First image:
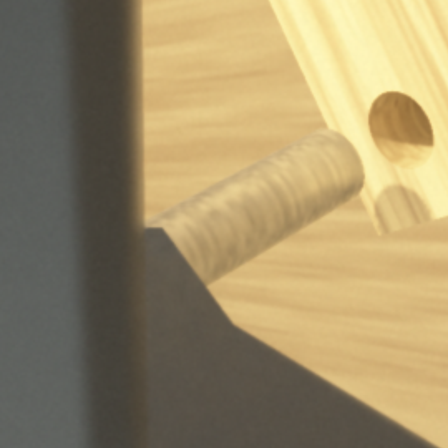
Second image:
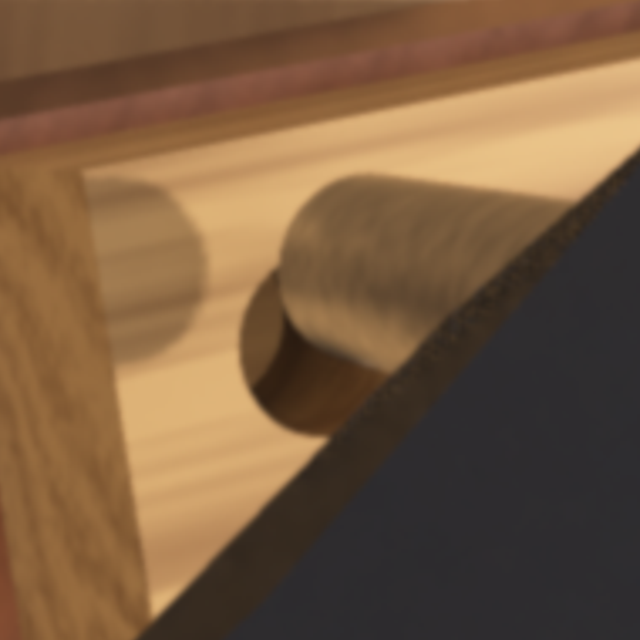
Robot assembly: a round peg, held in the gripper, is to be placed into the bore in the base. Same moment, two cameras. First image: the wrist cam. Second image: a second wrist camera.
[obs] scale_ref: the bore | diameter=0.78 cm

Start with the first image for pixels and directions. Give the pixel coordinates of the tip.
(333, 164)

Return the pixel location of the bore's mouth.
(400, 130)

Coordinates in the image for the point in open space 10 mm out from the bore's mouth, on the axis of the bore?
(328, 166)

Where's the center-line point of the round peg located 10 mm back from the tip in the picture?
(261, 205)

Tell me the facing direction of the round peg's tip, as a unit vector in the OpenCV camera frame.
[0.73, -0.36, 0.58]

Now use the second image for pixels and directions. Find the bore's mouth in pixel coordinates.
(327, 342)

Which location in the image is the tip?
(366, 266)

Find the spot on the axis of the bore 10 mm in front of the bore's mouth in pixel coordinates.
(425, 358)

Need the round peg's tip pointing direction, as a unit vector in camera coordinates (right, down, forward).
[-0.46, 0.07, 0.89]

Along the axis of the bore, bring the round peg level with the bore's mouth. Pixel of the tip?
(307, 259)

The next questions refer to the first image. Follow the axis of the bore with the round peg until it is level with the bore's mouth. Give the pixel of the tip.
(377, 142)

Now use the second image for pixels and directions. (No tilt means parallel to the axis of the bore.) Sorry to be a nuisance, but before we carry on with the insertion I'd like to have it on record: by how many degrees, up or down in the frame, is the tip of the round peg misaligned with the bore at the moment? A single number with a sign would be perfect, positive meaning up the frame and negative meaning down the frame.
+2°

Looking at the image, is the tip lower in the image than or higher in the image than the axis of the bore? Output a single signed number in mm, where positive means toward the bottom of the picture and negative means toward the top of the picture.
-3.2

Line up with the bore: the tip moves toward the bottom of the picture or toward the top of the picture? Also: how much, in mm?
3.2 mm down

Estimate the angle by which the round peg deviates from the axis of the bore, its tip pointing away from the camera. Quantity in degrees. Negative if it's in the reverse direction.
1

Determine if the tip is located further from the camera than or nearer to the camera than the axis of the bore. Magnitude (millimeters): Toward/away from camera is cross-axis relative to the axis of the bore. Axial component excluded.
1.4 mm nearer

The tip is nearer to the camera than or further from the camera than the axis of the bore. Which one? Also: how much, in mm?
1.4 mm nearer

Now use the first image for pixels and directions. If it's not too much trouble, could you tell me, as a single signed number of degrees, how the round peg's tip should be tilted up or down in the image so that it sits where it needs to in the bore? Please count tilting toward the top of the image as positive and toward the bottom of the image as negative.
-2°
